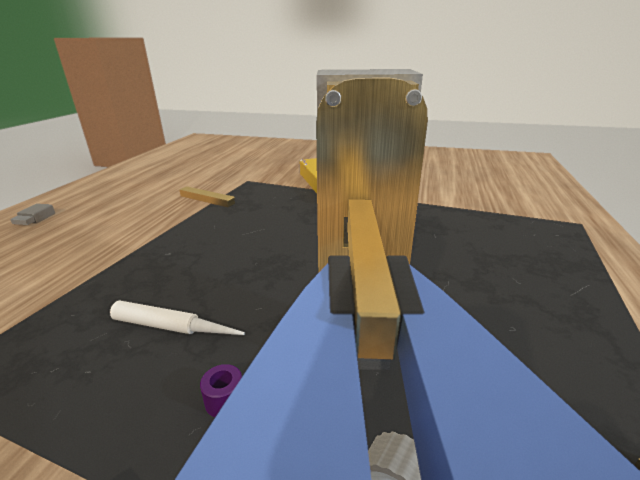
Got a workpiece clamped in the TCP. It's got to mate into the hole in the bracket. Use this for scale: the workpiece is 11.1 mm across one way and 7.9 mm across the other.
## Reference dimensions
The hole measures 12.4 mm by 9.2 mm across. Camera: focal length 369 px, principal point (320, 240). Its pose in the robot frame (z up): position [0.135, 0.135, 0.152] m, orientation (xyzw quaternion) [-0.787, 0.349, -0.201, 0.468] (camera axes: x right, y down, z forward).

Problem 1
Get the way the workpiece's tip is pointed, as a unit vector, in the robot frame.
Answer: [0.76, 0.64, -0.08]
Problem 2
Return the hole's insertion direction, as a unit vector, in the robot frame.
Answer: [0.75, 0.66, 0.00]
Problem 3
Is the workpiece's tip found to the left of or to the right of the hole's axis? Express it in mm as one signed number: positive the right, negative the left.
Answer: +2.1
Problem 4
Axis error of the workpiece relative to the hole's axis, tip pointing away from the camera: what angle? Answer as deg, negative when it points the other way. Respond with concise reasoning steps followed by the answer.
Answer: If it were straight, the workpiece would be seen about 25° from end-on
It's seen about 21° from end-on
Its tail end leans 25 - 21 = 4° nearer to the camera, so its tip points further from the camera
Answer: +4
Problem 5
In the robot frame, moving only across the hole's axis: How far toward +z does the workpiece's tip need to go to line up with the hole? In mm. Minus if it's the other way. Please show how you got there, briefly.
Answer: Move to the right ≈ -2.1 mm, along [0.65, -0.74, 0.18]
Move further from the camera ≈ 7.8 mm, along [0.12, -0.13, -0.98]
z: -2.1 × 0.18 + 7.8 × -0.98 = -8.0 mm
Answer: -8.0
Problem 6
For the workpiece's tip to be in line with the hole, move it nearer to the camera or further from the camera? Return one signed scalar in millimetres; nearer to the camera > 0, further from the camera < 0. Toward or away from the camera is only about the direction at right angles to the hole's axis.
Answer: -7.8
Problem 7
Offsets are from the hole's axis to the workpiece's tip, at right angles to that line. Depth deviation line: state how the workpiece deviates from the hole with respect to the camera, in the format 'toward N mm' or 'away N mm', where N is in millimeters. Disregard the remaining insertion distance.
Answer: toward 7.8 mm
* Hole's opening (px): (356, 232)
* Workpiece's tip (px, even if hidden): (359, 213)
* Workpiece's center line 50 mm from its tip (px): (369, 287)
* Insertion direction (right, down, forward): [0.02, -0.48, 0.88]
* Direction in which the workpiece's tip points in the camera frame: [0.05, -0.41, 0.91]
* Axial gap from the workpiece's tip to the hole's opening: 0.6 mm
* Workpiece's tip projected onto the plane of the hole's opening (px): (358, 213)
